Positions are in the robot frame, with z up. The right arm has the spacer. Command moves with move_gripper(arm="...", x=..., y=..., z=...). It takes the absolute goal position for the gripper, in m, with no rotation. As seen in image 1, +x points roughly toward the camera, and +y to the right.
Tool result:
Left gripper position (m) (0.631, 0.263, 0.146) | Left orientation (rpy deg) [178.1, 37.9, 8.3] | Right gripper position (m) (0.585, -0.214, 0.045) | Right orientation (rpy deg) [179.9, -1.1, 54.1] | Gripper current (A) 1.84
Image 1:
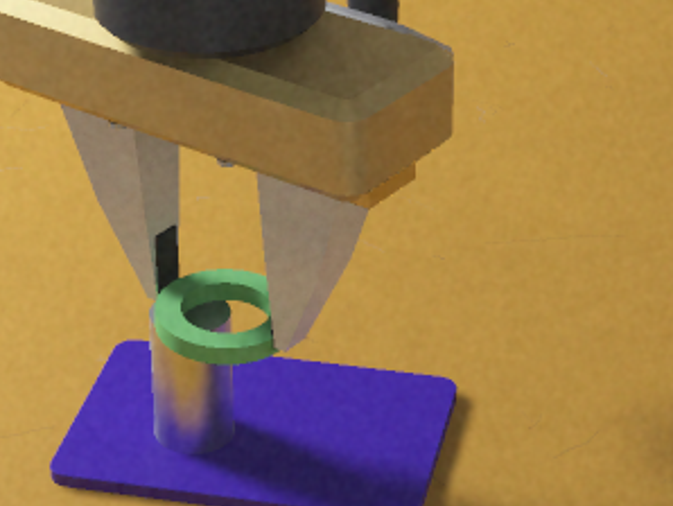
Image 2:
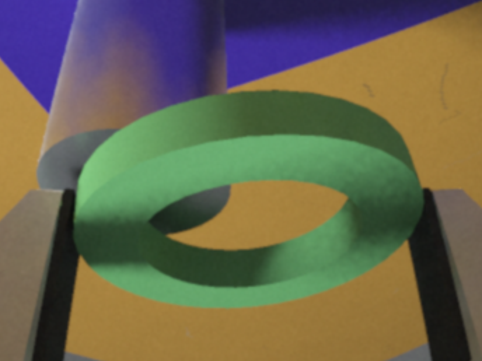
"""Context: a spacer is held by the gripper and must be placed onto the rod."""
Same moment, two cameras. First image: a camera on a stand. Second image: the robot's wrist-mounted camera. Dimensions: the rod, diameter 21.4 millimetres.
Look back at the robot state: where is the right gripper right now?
(0.585, -0.214, 0.045)

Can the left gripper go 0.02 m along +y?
move_gripper(arm="left", x=0.631, y=0.283, z=0.146)

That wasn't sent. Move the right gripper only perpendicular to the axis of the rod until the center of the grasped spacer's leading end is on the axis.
move_gripper(arm="right", x=0.577, y=-0.224, z=0.045)
